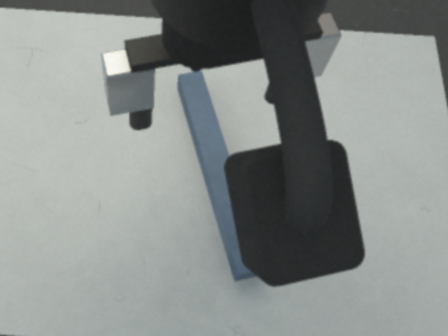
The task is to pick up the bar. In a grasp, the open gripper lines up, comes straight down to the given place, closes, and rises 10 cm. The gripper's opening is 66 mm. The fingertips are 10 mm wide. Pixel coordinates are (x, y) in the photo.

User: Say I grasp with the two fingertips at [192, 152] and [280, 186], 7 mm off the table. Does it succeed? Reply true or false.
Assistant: false
